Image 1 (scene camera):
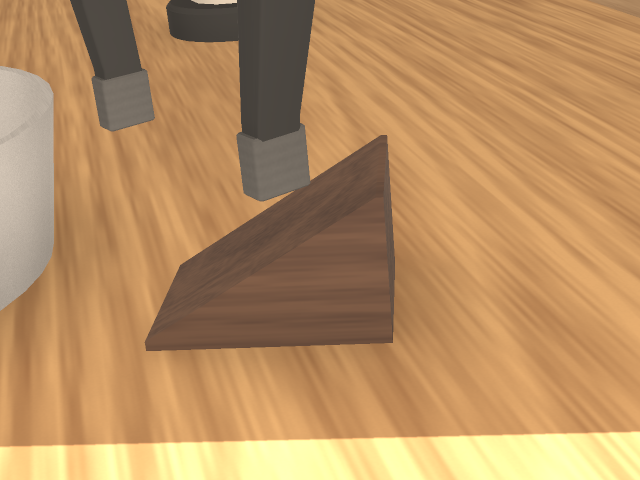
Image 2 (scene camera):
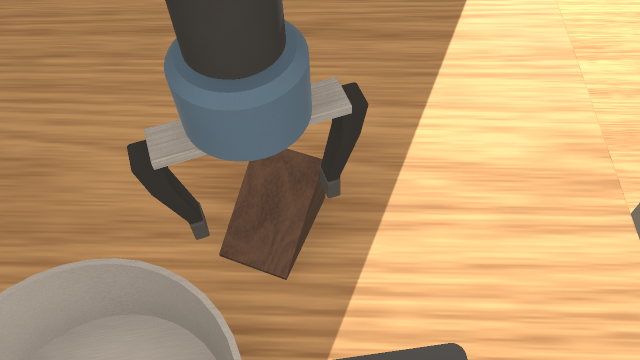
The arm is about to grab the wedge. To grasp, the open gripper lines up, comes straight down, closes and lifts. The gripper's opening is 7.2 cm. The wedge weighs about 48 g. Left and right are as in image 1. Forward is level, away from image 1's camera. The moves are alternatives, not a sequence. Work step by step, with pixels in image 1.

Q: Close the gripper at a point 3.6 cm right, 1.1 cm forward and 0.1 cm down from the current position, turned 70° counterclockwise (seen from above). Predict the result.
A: Open fingertips: (200, 153) and (443, 110)
Their height above the table: 5.2 cm
Way in: clear.
Between the pads: nothing. They close 0.9 cm short of it.
Answer: The fingers miss it, and close on air.

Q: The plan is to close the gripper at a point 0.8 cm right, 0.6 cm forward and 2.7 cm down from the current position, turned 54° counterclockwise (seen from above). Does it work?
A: Open fingertips: (112, 240) and (360, 219)
Their height above the table: 2.6 cm
Way in: a finger hits the wedge at (384, 170).
Answer: No
